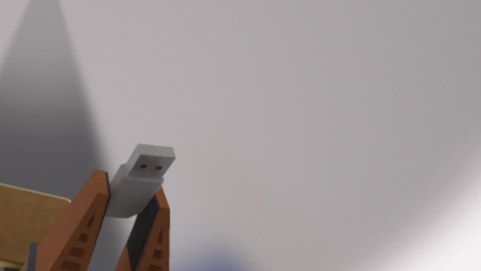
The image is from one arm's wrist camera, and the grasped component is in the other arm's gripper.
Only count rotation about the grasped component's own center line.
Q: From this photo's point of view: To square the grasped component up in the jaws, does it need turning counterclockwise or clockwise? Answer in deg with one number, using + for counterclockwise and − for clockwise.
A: -11
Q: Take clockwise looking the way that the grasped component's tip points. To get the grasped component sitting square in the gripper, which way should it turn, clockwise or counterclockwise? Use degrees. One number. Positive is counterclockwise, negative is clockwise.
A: +11
